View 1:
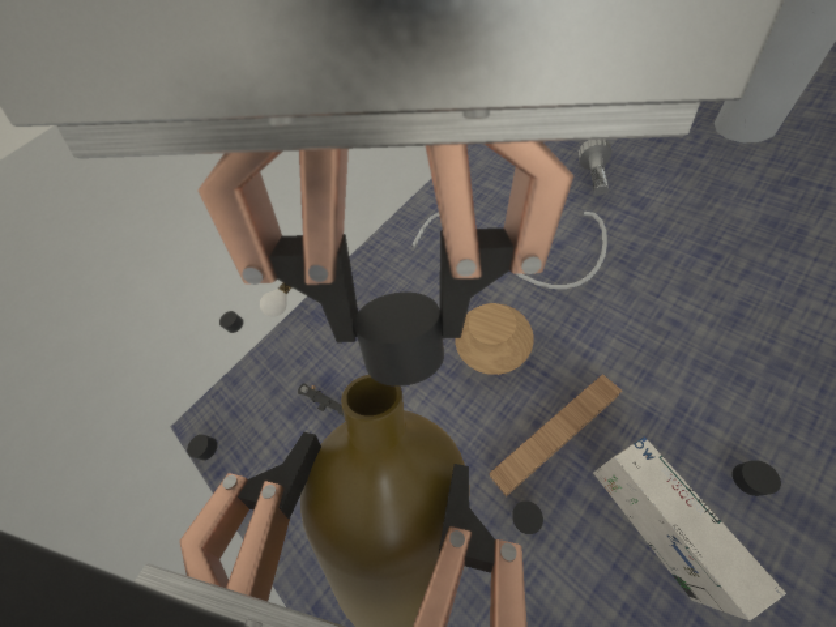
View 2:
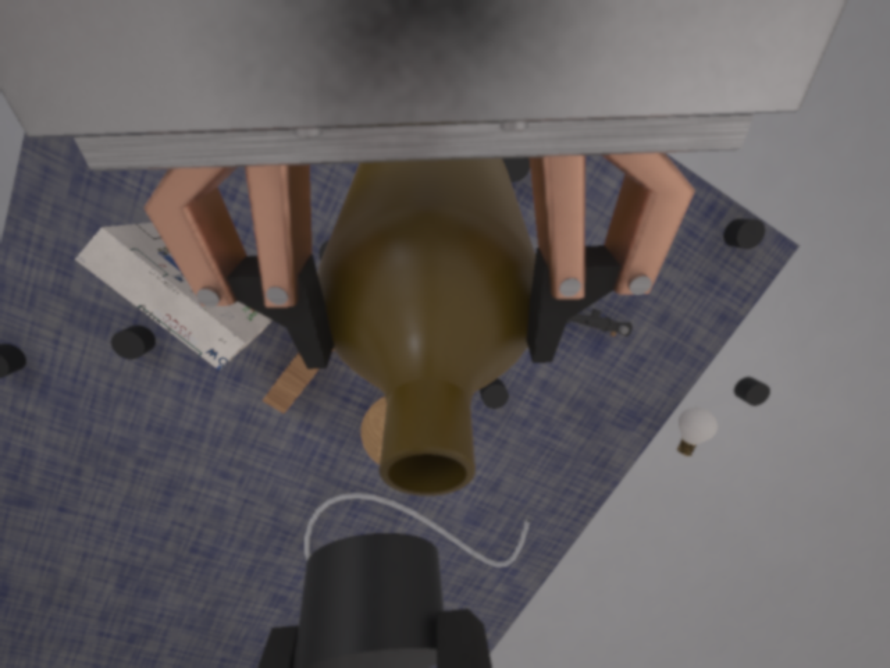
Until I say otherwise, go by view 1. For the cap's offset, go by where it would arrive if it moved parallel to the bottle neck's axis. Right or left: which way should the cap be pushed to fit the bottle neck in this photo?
It should be pushed to the left.

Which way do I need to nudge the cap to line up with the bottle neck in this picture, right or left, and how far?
Left, 11 mm

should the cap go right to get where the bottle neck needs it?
no

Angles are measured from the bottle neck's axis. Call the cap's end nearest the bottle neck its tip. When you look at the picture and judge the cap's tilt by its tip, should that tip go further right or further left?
The tip should go further left.

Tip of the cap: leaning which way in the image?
Right

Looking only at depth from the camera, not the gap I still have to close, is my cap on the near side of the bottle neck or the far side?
It's on the far side.

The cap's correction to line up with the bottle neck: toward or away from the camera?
Toward

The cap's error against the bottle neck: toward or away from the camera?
Away

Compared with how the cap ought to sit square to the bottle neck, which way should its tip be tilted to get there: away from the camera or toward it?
Away from the camera

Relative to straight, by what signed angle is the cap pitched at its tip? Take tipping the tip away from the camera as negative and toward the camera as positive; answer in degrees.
+2.5°
